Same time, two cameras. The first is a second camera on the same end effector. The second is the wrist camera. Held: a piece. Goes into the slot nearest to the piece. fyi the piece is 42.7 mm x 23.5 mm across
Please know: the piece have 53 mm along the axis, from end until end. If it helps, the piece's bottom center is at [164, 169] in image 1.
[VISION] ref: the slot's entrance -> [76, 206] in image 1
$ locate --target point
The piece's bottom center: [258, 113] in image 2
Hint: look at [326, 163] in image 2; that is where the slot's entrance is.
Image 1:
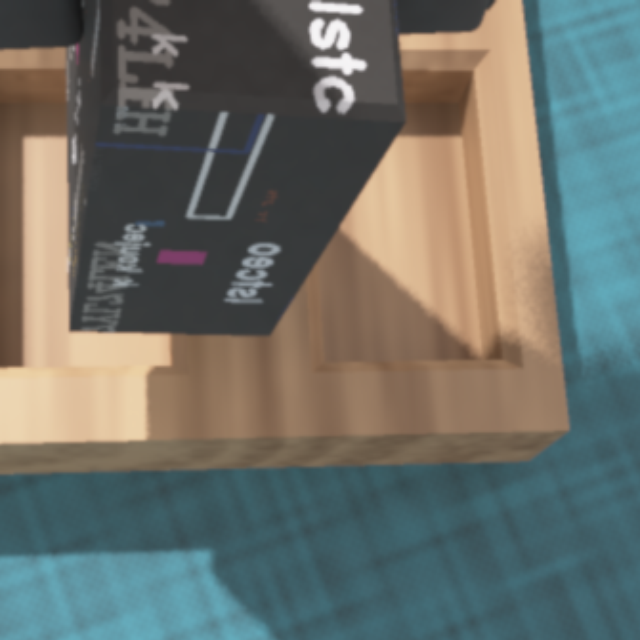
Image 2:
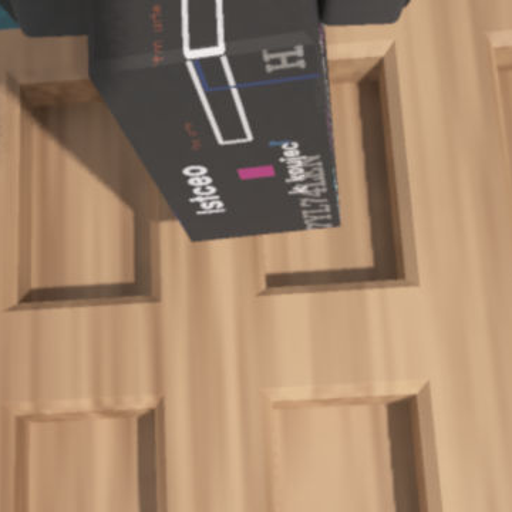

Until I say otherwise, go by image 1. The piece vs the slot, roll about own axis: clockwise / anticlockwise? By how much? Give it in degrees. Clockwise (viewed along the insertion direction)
0°
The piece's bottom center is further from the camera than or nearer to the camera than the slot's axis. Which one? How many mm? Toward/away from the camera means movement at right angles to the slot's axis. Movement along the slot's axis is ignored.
Nearer, 2.9 mm
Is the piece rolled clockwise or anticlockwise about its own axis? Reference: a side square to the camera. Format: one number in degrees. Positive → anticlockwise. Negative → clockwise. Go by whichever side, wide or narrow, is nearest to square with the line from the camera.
15
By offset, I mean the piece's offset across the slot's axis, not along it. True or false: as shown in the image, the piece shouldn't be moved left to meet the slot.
False
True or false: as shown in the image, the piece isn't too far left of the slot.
True
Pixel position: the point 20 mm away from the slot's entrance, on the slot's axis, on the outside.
[66, 131]
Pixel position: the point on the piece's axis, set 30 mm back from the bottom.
[203, 26]
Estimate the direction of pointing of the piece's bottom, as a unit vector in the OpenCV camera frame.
[-0.18, 0.23, 0.95]
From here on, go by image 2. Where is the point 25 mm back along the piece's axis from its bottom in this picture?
[233, 25]
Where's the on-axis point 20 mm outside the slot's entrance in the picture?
[332, 108]
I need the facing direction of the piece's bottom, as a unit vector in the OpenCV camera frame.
[0.18, 0.24, 0.95]
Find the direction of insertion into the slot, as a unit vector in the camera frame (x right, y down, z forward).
[0.07, 0.24, 0.97]
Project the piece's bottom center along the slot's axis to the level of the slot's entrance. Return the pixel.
[261, 155]
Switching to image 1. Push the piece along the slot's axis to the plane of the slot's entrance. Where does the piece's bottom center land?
[163, 223]
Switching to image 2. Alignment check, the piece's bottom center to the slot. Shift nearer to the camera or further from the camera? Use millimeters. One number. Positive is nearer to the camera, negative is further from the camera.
1.6
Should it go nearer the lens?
Yes
